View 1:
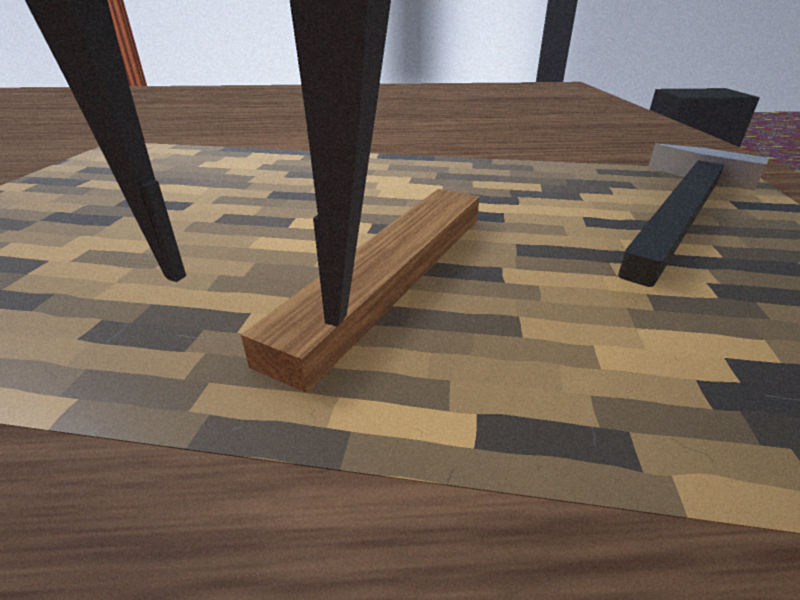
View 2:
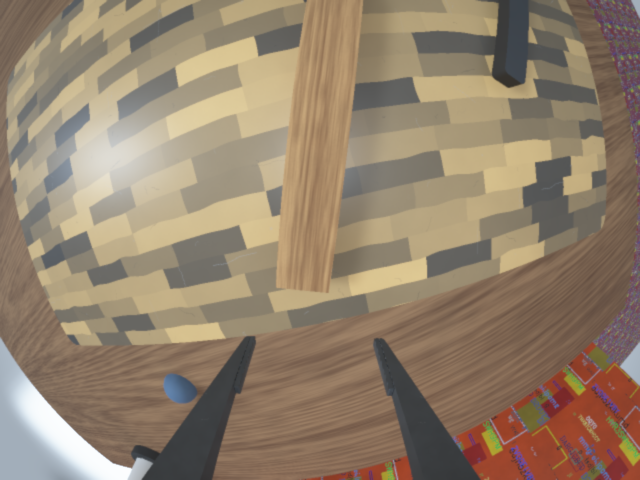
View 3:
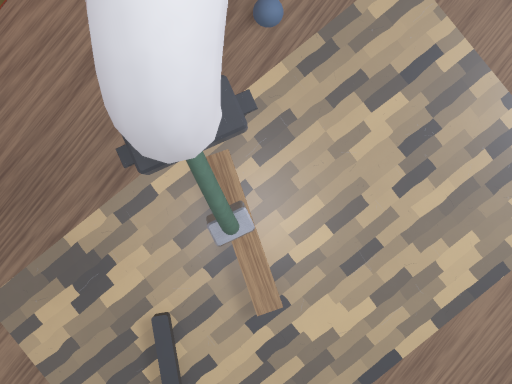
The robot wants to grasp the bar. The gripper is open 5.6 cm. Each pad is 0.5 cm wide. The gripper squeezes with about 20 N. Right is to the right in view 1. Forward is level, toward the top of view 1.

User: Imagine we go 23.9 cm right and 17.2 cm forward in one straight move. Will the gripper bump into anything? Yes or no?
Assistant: No
